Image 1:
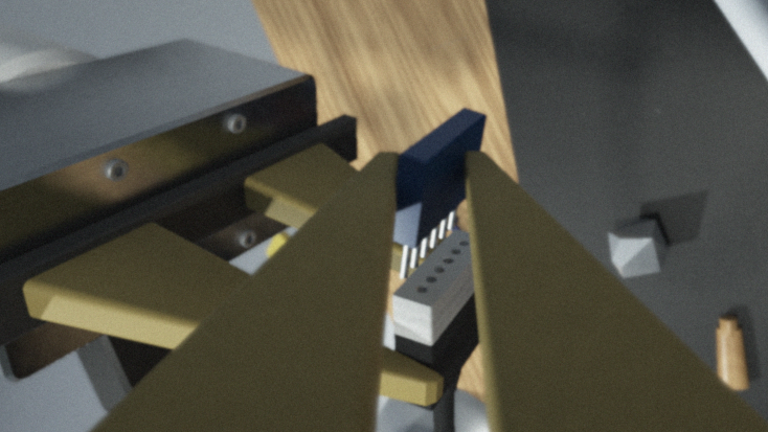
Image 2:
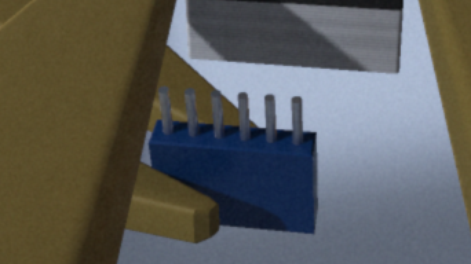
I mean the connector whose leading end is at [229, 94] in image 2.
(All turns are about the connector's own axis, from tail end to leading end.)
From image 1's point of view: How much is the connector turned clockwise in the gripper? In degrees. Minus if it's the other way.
27.4

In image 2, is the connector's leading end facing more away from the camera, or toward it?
toward

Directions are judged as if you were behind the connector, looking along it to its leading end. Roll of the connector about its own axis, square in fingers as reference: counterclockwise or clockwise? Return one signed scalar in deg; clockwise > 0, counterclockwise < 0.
27.4

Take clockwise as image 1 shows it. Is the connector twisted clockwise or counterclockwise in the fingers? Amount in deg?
clockwise, 27.4°

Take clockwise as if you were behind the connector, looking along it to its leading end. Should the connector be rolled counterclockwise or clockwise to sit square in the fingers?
counterclockwise
